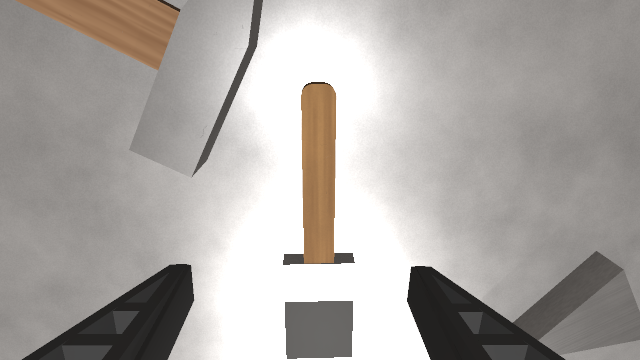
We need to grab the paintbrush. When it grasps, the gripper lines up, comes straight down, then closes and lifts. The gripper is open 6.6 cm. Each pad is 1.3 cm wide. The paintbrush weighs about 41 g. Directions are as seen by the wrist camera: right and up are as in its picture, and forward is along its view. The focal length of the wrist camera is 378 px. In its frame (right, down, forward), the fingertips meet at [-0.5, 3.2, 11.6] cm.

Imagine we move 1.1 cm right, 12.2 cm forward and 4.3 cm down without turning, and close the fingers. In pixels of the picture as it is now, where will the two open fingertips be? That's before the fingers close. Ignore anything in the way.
[276, 298] and [381, 298]

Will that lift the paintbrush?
Yes.

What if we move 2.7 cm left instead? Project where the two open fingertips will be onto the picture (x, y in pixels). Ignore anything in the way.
[102, 282] and [319, 283]

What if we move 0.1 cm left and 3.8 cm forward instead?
[222, 257] and [385, 258]

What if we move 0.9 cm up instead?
[193, 253] and [408, 255]

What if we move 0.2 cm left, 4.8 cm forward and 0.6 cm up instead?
[225, 238] and [377, 240]
